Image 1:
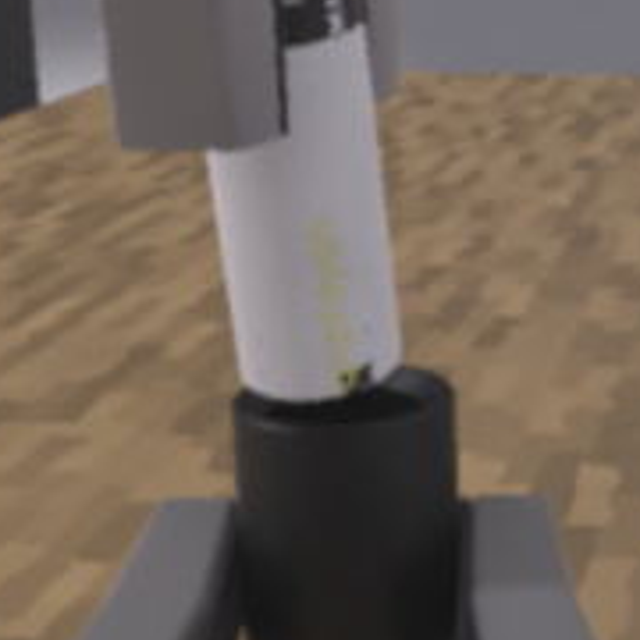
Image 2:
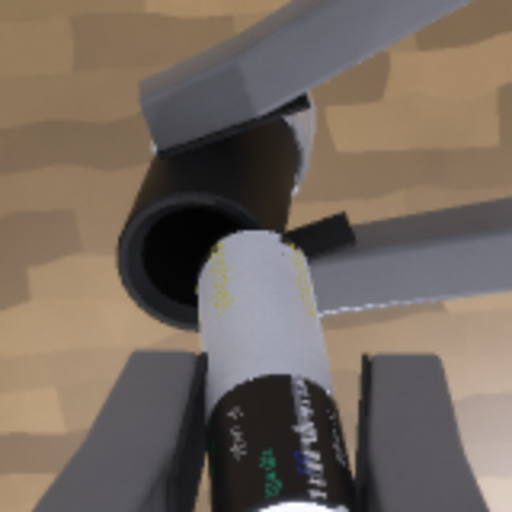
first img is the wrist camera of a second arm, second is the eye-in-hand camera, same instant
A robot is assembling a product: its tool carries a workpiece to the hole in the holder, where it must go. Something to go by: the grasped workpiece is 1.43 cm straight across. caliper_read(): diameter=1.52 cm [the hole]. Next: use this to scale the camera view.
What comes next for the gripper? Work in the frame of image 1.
Tilt the workpiece's rear end 4° right and 10° away from the camera, pivoting on its tip. Shift the workpiece 2 mm right and 8 mm away from the camera. Then guide it straight in.
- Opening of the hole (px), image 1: (343, 392)
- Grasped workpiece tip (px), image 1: (322, 364)
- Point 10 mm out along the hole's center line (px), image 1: (339, 290)
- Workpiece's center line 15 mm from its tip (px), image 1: (300, 208)
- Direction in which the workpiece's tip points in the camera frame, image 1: [0.09, 0.94, 0.33]
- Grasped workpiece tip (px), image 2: (253, 277)
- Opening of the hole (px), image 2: (196, 264)
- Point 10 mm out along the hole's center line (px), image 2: (183, 306)
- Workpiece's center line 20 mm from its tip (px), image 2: (265, 369)
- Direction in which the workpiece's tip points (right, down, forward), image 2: [-0.14, -0.37, 0.92]
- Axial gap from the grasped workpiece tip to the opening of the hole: 5 mm
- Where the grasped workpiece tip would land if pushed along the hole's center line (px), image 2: (258, 256)
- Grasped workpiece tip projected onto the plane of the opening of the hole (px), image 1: (324, 421)
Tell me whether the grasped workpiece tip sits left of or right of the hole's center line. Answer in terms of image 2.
Right
